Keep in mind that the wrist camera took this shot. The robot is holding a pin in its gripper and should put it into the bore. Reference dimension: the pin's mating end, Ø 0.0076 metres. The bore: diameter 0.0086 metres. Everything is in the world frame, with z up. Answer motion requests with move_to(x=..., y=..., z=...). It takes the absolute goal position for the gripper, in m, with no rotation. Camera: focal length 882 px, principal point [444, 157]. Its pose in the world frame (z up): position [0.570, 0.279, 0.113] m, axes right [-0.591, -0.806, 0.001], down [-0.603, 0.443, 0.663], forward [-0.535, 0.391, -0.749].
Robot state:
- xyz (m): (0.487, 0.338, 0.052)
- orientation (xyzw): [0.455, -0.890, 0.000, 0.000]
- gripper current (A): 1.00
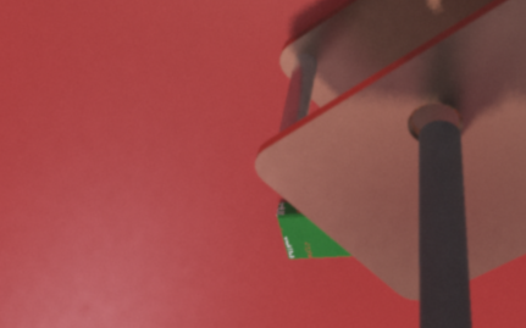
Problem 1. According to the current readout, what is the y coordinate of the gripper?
0.338
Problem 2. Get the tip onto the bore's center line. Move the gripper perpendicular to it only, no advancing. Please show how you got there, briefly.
Now at (0.487, 0.338, 0.052)
Move by (0.002, 0.000, 0.000)
x: 0.487 + 0.002 = 0.489
y: 0.338 + 0.000 = 0.338
z: 0.052 + 0.000 = 0.052
Answer: move_to(x=0.489, y=0.338, z=0.052)
